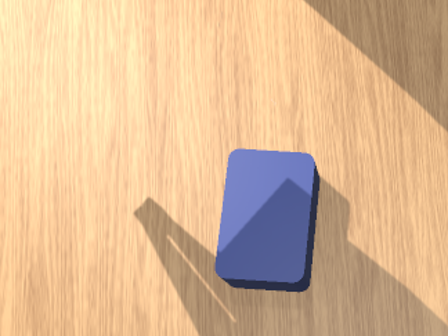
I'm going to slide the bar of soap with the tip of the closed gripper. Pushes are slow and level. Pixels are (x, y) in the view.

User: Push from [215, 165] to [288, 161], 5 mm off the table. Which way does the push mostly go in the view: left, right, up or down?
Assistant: right

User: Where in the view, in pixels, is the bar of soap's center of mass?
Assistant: [270, 221]

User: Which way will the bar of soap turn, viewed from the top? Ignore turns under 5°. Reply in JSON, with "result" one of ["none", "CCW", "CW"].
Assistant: {"result": "CW"}
